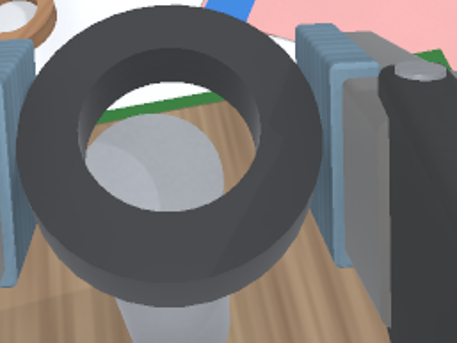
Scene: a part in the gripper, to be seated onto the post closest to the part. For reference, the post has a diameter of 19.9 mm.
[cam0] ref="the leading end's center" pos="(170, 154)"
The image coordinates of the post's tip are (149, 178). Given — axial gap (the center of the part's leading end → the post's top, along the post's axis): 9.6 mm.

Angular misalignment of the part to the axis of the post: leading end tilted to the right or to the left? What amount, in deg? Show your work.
Leading end at (170, 154)
10 mm back along its center line: (168, 111)
If it were straight, that would be at (163, 111)
The difference has a component of 4.6 px to the right
At about 8.92 px/mm, that's 4.6 / 8.92 = 0.5 mm
Its top leans asin(0.5 / 10) = 3° that way, so its leading end points to the left
So: 3 degrees left

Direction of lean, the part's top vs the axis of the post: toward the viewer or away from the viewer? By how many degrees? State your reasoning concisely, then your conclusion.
If it were straight, the part would be seen about 28° from end-on
It's seen about 27° from end-on
Its top leans 28 - 27 = 1° toward the viewer, so its leading end points away from the viewer
So: 1 degree toward

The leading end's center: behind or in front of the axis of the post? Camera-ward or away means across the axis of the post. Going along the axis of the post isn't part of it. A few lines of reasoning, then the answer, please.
Leading end at (170, 154), post at (149, 178)
Gap along the axis ≈ 9.6 mm
Pushed straight on, it lands at (176, 189)
Its miss has a component of 15.9 px toward the viewer
Scale that way ≈ 7.1 px/mm
Offset = 15.9 / 7.1 = 2.2 mm
So: in front
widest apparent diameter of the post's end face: 149 px
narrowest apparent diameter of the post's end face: 138 px
